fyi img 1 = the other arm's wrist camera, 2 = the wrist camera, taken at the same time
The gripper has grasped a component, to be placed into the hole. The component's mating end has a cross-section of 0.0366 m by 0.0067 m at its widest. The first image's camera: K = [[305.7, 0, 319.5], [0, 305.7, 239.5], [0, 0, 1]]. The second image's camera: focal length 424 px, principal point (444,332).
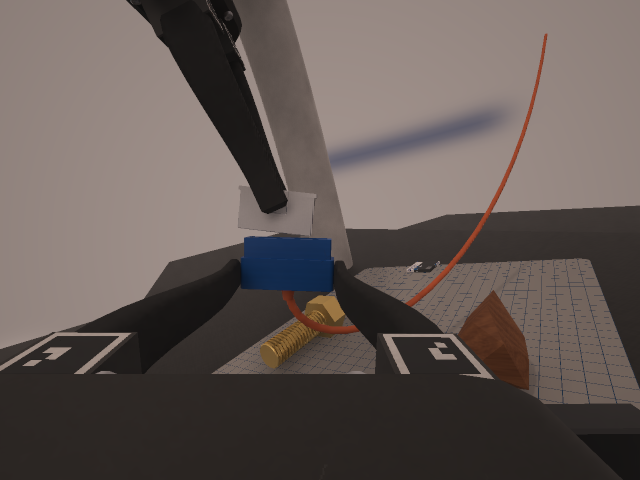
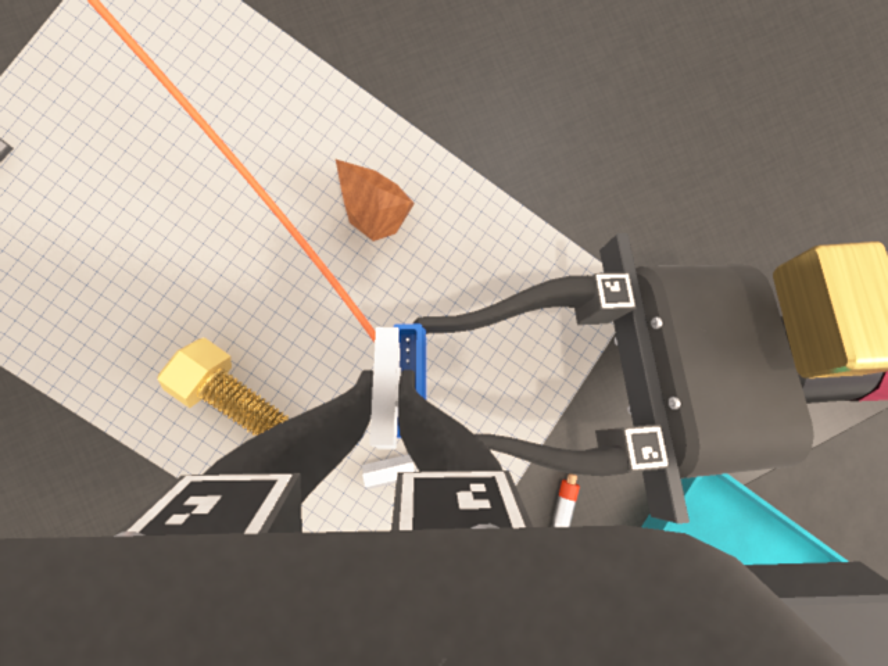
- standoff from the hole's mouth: 2.5 mm
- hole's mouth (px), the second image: (407,376)
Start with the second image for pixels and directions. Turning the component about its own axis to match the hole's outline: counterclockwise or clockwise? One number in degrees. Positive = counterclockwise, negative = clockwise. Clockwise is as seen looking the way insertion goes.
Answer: 1
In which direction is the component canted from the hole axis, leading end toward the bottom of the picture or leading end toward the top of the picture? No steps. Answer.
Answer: down
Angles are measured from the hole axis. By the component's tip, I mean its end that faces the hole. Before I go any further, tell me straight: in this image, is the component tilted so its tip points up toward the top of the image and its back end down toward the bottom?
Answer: No
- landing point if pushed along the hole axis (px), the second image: (389,398)
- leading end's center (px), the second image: (388,397)
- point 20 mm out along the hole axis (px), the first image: (289,196)
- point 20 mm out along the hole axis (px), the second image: (403,366)
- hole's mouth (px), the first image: (289,238)
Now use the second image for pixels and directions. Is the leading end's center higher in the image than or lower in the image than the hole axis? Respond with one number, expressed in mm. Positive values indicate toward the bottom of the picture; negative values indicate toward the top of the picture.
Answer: 8.1
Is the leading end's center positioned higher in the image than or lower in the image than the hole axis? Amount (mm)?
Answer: 8.1 mm lower
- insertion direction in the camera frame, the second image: [-0.03, 0.27, 0.96]
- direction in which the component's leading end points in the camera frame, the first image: [-0.11, 0.99, 0.11]
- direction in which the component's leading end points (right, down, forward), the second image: [-0.06, 0.35, 0.94]
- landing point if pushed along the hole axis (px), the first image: (274,236)
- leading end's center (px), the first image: (274,231)
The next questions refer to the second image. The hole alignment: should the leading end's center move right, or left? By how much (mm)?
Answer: 6.4 mm right
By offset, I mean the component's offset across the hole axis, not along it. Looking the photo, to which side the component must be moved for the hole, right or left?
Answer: Right
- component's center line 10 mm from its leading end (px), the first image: (276,211)
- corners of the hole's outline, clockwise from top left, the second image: (398,329), (416,329), (416,426), (396,426)
